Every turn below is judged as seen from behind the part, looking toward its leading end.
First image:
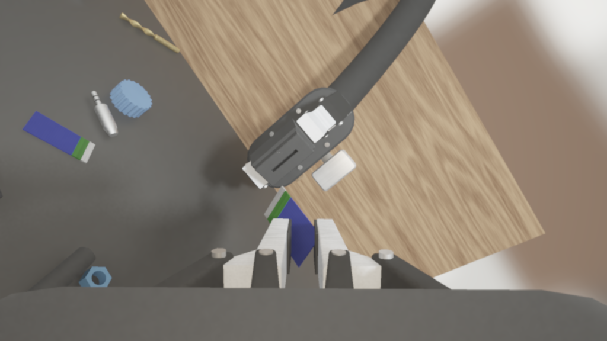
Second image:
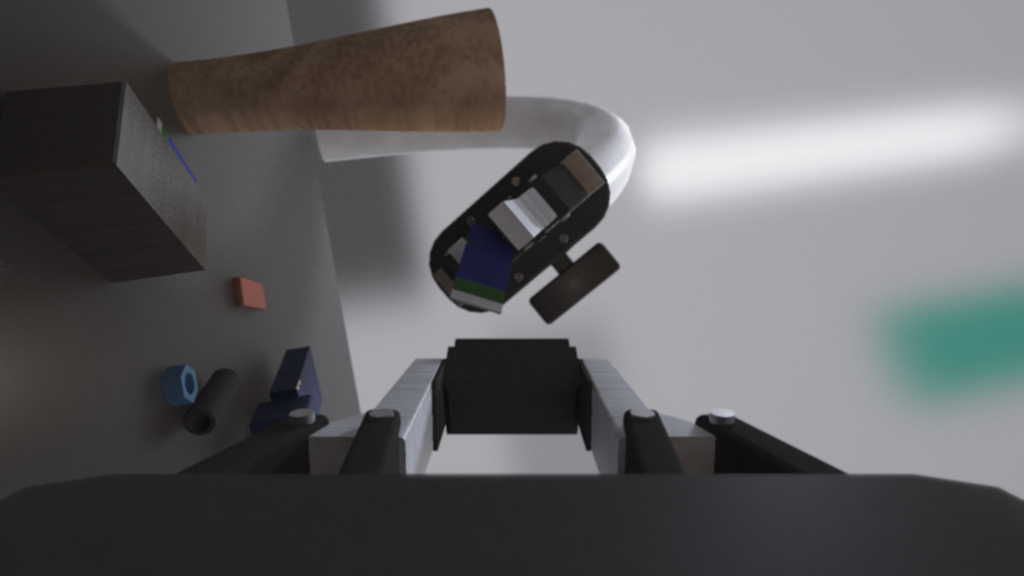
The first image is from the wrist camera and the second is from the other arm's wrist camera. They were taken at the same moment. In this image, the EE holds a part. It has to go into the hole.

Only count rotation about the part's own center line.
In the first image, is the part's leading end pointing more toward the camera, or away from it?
Away
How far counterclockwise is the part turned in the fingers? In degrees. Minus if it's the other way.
-36
